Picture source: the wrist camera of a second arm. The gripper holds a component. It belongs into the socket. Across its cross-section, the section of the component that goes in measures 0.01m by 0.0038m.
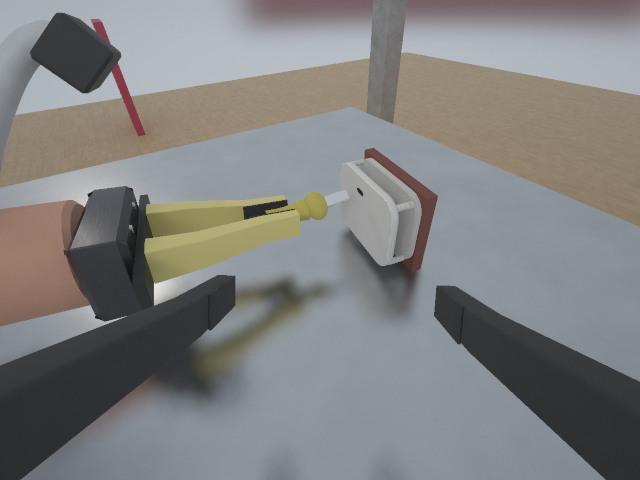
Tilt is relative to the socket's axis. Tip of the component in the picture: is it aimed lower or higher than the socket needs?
higher
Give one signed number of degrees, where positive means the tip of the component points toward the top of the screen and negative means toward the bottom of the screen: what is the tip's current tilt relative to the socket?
5
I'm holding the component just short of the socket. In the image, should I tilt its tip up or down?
Down
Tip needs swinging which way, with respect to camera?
Away from the camera.
